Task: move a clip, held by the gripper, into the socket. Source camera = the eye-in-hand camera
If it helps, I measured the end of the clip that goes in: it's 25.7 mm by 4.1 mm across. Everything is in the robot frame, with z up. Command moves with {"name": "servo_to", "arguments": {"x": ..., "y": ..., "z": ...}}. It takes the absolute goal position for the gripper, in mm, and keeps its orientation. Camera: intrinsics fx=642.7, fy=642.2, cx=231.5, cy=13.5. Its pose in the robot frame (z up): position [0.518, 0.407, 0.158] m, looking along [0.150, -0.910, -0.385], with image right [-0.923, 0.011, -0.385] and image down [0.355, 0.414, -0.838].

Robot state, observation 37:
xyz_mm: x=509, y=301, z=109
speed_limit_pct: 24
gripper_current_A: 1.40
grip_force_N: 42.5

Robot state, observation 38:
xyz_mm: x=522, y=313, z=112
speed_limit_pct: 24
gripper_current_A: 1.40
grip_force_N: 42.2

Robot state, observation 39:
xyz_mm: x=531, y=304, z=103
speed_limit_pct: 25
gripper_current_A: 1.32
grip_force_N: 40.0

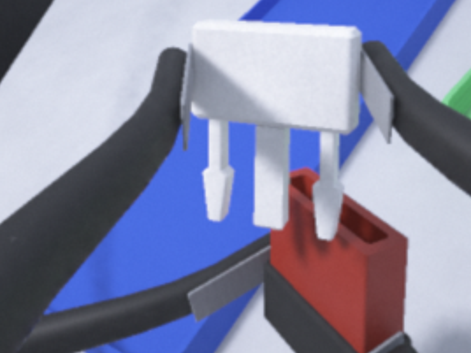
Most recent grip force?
40.0 N
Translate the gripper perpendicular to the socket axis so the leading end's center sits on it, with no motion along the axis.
{"name": "servo_to", "arguments": {"x": 520, "y": 297, "z": 97}}
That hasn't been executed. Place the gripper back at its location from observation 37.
{"name": "servo_to", "arguments": {"x": 509, "y": 301, "z": 109}}
